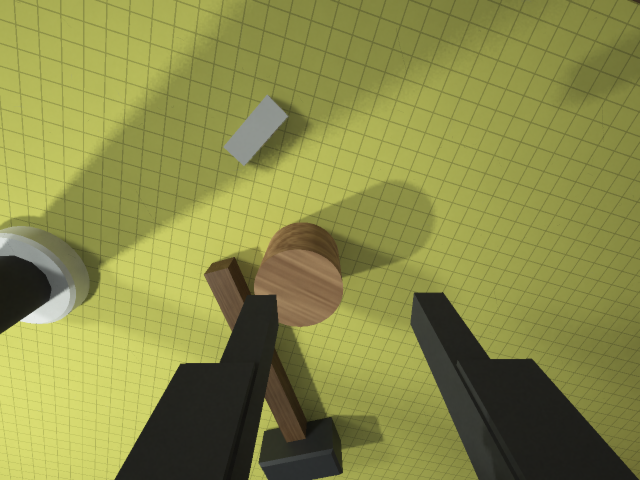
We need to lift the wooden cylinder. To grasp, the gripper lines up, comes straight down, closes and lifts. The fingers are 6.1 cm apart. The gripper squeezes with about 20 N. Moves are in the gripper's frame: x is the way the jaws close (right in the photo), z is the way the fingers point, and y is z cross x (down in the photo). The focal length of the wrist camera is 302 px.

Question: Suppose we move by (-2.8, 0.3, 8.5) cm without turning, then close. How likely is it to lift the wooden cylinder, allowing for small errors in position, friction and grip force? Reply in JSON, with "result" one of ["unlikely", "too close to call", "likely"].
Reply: {"result": "unlikely"}
